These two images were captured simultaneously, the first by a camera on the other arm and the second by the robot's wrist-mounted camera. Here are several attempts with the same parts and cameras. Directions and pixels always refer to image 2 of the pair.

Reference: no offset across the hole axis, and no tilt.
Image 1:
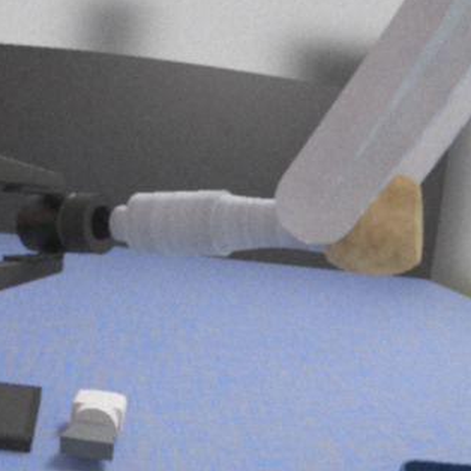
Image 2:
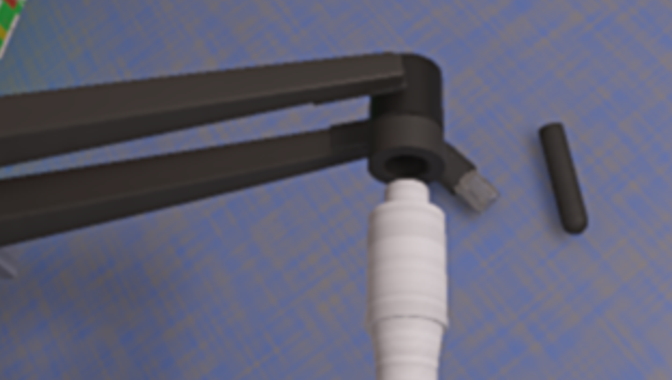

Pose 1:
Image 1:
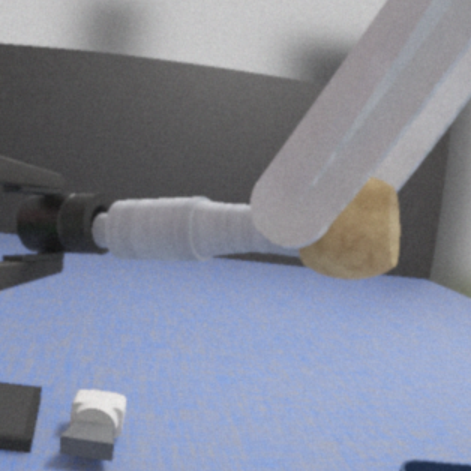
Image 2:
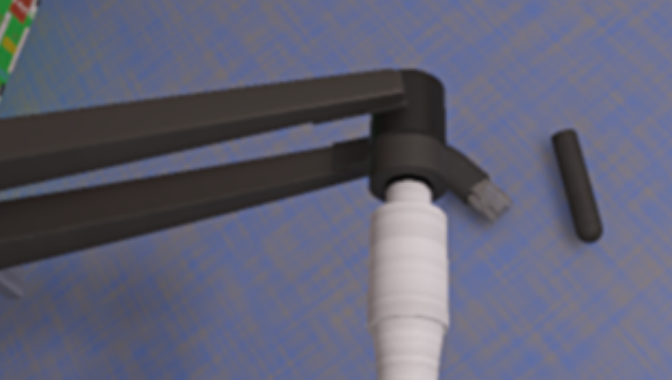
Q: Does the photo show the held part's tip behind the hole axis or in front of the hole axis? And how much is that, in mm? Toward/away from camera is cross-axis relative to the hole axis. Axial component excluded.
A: behind, 1.7 mm
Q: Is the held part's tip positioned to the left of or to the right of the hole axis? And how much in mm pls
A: 0.0 mm
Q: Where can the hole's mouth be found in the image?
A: x=408, y=187

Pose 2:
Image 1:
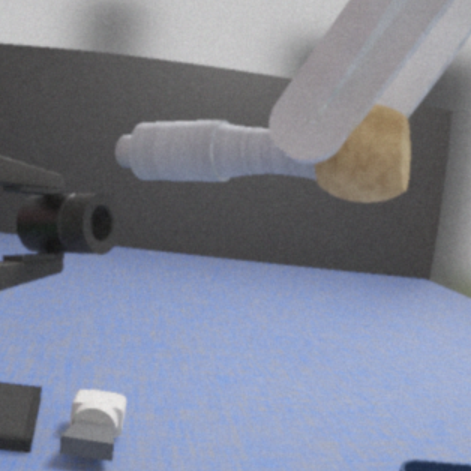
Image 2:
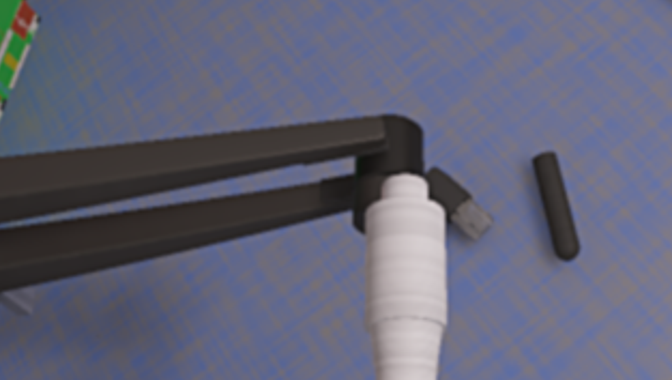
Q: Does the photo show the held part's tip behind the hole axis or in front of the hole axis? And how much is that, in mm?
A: in front, 19.8 mm
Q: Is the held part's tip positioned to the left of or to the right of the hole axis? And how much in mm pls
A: right, 3.2 mm
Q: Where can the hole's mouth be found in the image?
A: x=388, y=223

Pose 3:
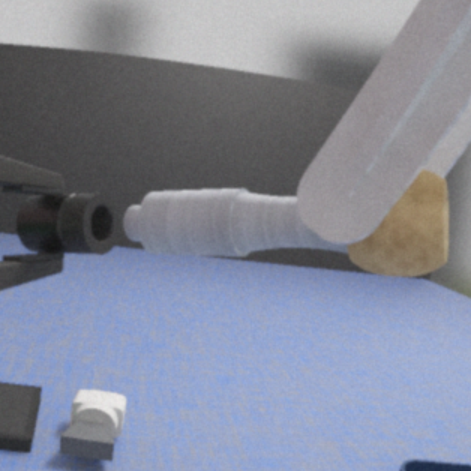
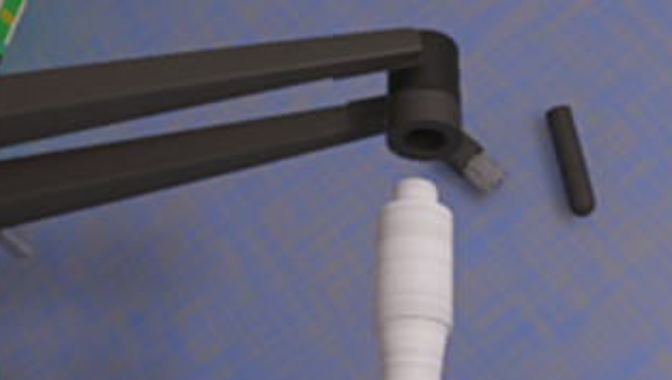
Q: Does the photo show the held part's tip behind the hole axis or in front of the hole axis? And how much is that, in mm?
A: behind, 0.2 mm
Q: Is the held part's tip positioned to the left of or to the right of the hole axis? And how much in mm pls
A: left, 2.1 mm
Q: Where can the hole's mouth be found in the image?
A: x=424, y=141

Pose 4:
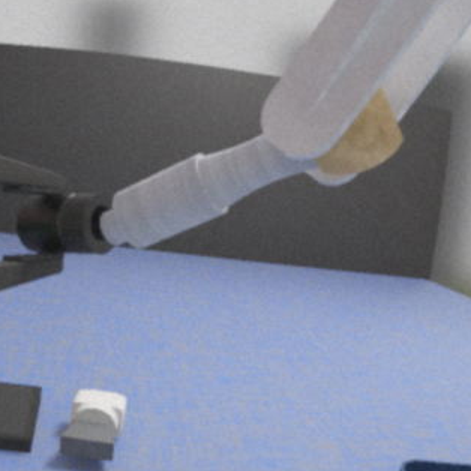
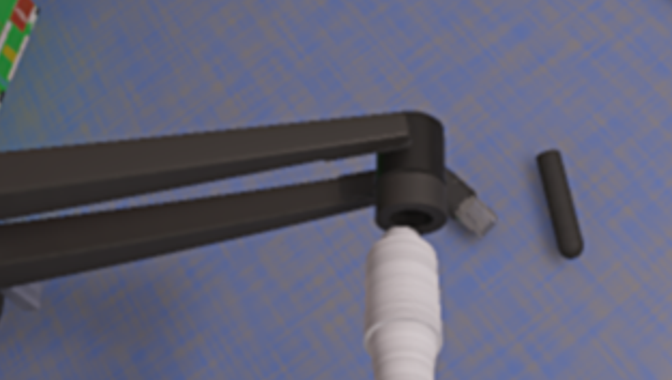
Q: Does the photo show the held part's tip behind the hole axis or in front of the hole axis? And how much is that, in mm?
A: behind, 1.7 mm
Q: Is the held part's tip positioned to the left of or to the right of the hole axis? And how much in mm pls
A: left, 2.2 mm
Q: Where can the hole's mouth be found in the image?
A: x=410, y=220
